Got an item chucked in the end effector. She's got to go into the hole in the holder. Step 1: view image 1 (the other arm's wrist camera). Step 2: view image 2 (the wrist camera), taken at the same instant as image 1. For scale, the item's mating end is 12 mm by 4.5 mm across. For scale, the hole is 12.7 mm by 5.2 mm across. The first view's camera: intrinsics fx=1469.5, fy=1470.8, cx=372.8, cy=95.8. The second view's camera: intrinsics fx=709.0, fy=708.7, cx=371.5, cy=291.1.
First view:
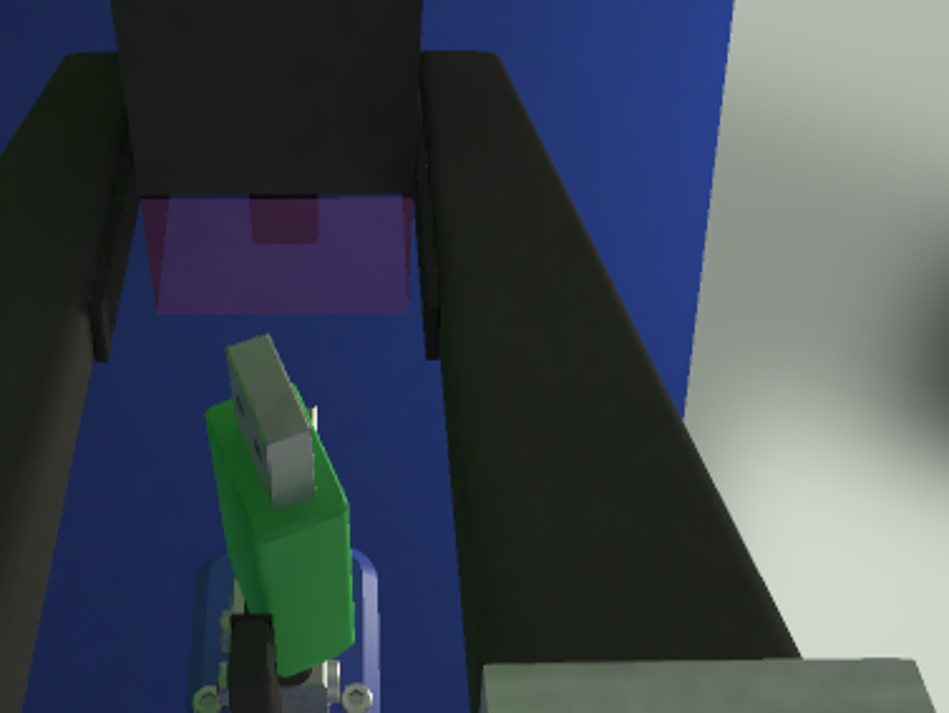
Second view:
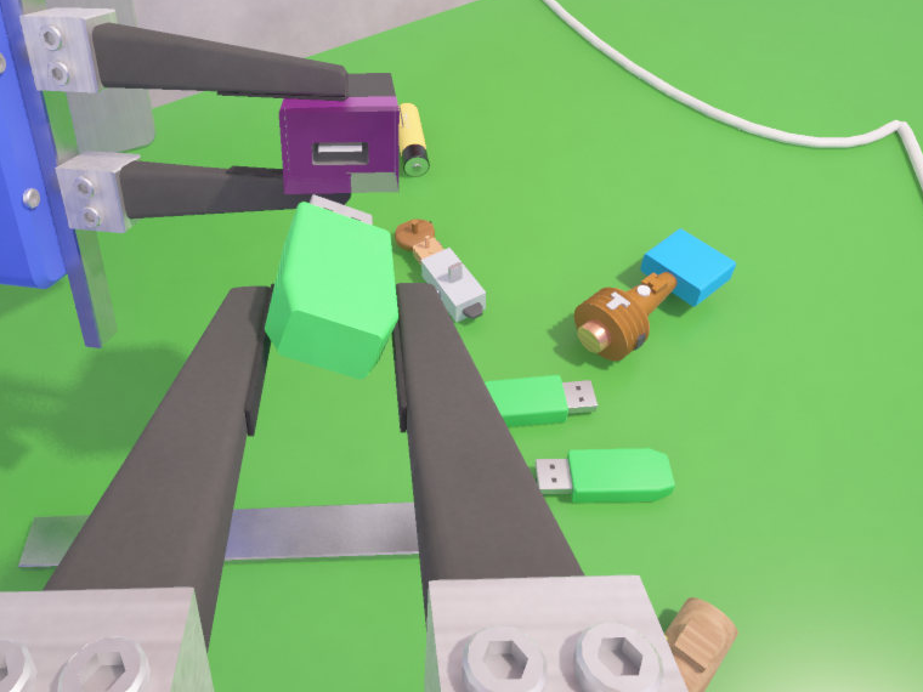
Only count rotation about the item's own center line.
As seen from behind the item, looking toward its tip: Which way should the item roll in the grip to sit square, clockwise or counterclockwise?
counterclockwise

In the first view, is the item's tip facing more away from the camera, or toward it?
toward

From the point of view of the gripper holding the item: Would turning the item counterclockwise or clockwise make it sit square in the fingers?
counterclockwise

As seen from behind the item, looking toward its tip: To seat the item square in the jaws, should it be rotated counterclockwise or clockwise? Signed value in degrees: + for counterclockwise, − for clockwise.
21

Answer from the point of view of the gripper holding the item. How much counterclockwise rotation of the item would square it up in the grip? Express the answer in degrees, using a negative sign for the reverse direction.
21
